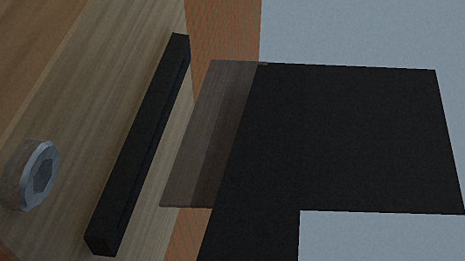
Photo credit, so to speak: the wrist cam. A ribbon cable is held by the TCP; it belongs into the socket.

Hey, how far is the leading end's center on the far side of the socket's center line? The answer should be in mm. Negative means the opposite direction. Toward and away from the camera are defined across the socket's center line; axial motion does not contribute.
-4.5
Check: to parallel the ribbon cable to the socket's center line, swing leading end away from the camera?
no
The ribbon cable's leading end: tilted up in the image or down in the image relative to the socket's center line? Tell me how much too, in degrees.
down, 7 deg
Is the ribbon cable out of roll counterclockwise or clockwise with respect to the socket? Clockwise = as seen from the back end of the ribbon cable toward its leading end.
clockwise
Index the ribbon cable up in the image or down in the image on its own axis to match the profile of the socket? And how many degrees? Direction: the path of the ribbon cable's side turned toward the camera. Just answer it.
down, 12 deg
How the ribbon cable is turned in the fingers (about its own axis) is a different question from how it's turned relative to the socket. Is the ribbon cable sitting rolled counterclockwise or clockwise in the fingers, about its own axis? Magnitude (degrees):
clockwise, 12 deg
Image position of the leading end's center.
(189, 121)
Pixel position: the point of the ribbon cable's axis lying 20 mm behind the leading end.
(319, 126)
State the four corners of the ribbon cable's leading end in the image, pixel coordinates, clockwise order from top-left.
(210, 61), (210, 64), (161, 202), (160, 199)
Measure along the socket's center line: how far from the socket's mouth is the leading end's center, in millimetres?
5.6 mm
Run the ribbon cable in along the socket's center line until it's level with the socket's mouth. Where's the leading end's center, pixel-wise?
(152, 116)
